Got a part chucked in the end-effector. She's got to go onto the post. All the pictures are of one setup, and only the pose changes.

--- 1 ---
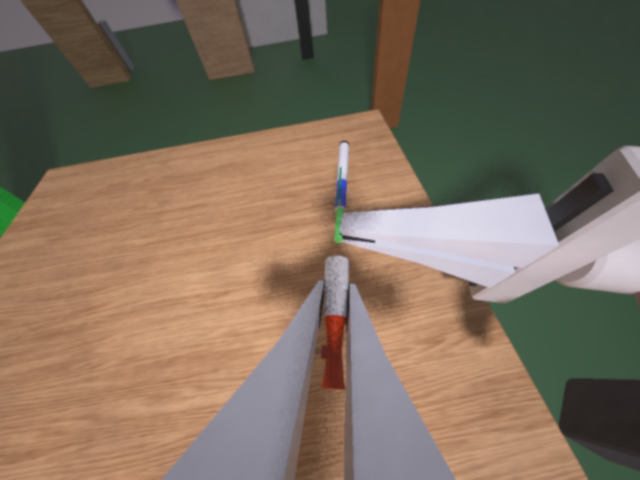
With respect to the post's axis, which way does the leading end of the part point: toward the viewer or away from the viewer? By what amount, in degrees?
Away, 1°

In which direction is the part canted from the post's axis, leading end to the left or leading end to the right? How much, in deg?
Left, 2°

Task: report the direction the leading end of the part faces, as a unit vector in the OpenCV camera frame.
[0.06, -0.85, 0.53]

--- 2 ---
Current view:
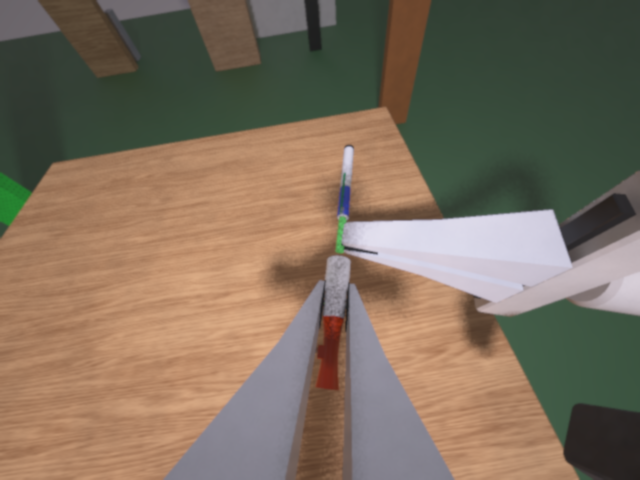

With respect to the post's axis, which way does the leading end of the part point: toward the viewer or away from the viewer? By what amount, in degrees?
0°

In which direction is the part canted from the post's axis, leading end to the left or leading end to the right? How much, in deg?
0°

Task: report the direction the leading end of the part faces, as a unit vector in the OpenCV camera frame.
[0.12, -0.87, 0.49]

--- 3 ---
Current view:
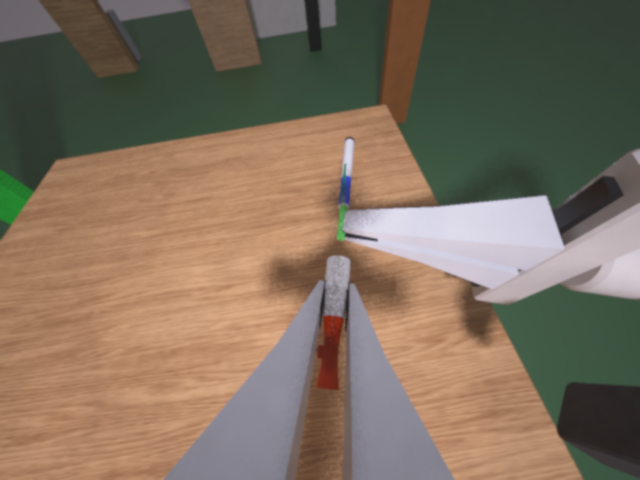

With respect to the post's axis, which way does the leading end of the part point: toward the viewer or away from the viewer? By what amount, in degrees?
0°

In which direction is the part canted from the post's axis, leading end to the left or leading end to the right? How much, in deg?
0°

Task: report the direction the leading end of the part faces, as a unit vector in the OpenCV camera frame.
[0.12, -0.86, 0.49]

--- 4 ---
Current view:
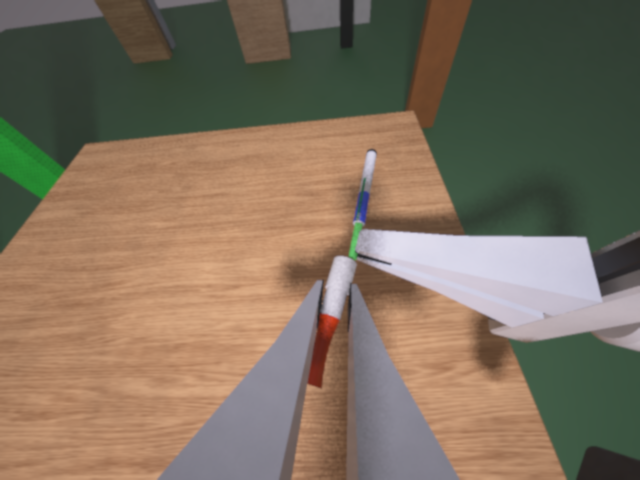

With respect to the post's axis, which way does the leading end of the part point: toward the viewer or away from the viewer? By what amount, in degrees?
0°

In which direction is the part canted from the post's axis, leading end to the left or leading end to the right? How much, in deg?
Right, 4°

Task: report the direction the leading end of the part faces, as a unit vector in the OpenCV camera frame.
[0.30, -0.84, 0.45]

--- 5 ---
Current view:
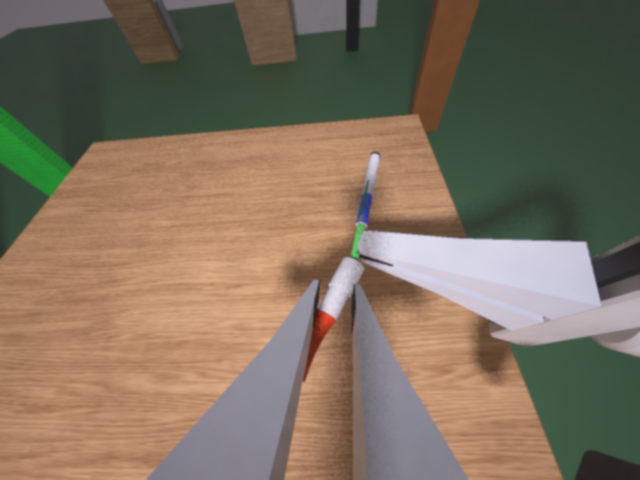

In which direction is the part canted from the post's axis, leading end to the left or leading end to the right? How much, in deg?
Right, 15°

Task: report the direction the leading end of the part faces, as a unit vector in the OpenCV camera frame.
[0.48, -0.77, 0.42]

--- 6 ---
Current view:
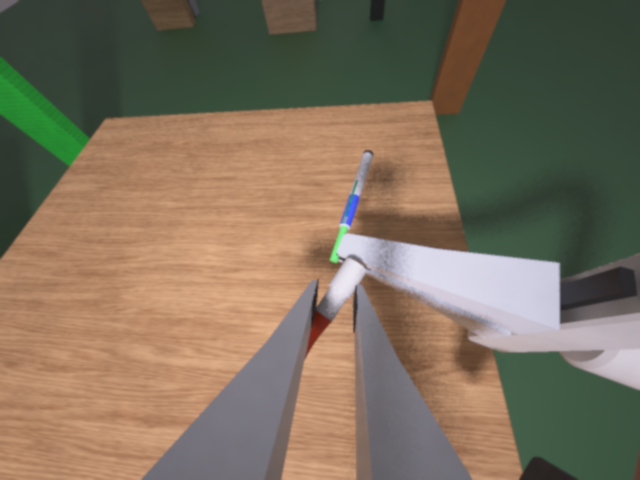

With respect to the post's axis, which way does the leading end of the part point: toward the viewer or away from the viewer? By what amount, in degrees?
Toward, 8°

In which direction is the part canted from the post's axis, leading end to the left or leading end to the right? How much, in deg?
Right, 16°

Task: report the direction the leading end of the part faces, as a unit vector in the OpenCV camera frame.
[0.56, -0.80, 0.22]

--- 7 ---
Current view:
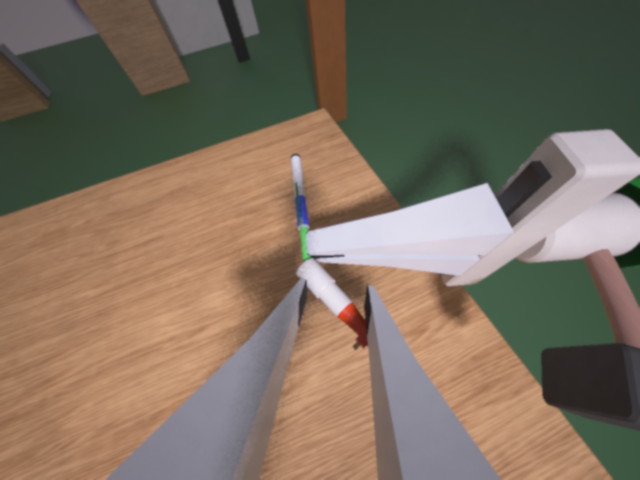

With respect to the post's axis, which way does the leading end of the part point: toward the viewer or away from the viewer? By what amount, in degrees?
Away, 2°

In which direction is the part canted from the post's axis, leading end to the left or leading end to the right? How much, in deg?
Left, 34°

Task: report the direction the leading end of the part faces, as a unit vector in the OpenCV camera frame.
[-0.65, -0.64, 0.40]

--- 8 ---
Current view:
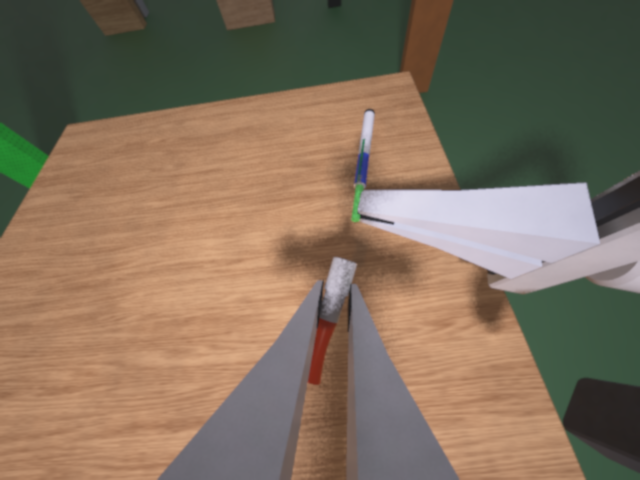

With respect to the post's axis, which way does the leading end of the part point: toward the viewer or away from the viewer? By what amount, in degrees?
Toward, 15°

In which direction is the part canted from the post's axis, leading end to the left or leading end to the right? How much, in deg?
Right, 8°

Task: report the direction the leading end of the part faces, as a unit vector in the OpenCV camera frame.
[0.29, -0.95, 0.13]
